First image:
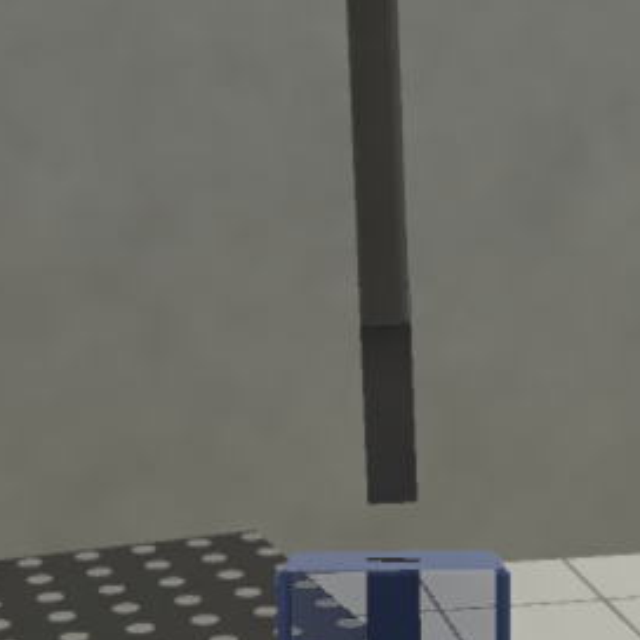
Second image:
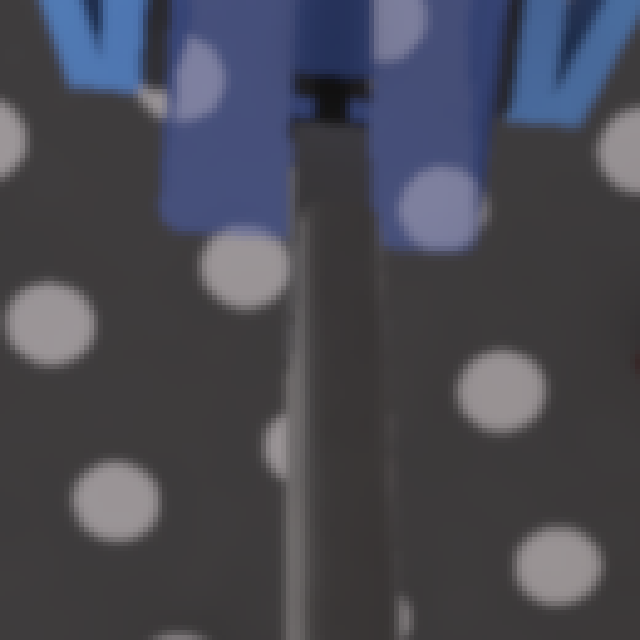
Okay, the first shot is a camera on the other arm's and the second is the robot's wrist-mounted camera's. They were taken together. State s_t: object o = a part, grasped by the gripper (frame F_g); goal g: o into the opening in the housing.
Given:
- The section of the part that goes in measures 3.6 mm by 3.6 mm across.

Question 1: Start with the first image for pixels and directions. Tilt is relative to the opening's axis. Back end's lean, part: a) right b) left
b

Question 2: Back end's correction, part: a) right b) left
a

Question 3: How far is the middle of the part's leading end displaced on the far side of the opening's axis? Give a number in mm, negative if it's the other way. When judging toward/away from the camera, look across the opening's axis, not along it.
0

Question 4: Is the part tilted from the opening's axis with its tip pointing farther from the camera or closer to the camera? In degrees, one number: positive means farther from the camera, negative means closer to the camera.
0
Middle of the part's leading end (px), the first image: (392, 502)
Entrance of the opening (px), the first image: (392, 560)
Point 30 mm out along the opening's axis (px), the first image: (389, 130)
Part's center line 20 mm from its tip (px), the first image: (381, 217)
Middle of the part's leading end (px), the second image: (328, 155)
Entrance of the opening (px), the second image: (330, 109)
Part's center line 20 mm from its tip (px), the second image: (334, 404)
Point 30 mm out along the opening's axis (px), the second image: (316, 488)
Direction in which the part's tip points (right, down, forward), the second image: [-0.02, -0.50, 0.87]
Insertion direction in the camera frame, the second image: [0.01, -0.50, 0.87]
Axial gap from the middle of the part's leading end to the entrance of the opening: 4 mm
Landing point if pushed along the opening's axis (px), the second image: (329, 110)
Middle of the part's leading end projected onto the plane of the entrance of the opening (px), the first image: (393, 559)
